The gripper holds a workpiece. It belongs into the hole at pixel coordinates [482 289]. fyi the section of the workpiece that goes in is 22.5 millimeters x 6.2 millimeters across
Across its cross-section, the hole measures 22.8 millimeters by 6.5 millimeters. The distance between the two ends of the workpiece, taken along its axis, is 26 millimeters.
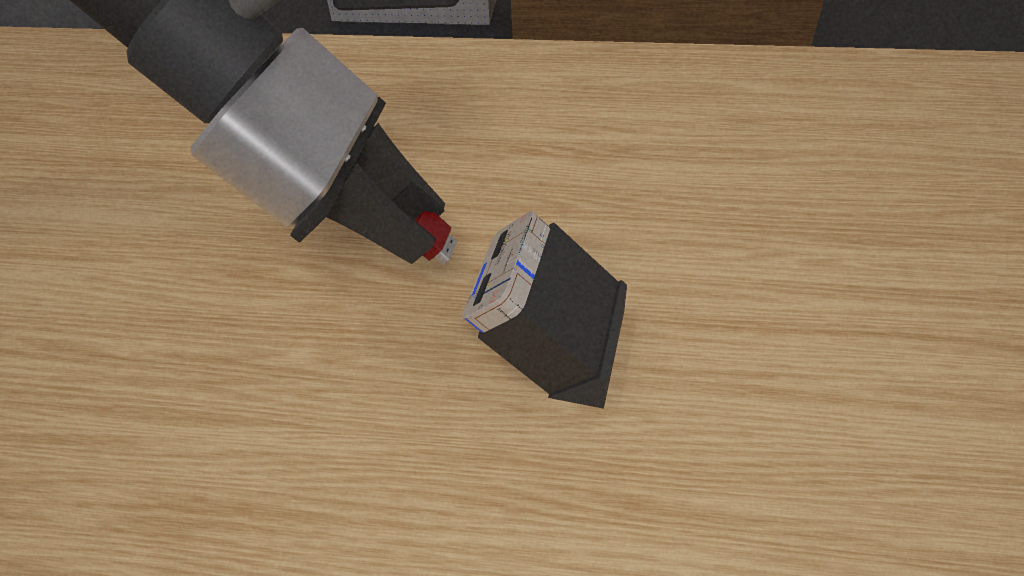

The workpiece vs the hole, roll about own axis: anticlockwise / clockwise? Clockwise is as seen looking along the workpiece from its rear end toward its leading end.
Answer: Anticlockwise
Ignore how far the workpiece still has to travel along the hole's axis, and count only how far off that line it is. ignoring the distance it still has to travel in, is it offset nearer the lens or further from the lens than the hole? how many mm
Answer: further from the lens, 21.1 mm
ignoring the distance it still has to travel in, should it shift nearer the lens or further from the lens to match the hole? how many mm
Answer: nearer the lens, 21.1 mm
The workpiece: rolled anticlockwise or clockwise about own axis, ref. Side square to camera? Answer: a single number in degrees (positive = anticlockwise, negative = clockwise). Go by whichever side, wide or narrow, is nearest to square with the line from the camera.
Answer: -31.5
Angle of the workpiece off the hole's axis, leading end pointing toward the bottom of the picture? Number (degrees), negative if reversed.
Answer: +1.8
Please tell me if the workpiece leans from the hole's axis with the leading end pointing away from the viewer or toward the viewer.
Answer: Toward
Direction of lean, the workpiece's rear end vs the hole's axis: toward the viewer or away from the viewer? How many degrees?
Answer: 4.8 degrees away
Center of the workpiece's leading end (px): (450, 252)
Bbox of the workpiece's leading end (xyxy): [443, 241, 457, 264]
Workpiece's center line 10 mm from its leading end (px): (437, 241)
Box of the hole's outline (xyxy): [473, 273, 490, 305]
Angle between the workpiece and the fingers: 5.1 degrees
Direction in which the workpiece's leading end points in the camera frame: [0.71, 0.64, 0.30]
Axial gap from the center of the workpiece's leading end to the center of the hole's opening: 21.0 mm
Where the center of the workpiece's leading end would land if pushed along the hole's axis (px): (477, 275)
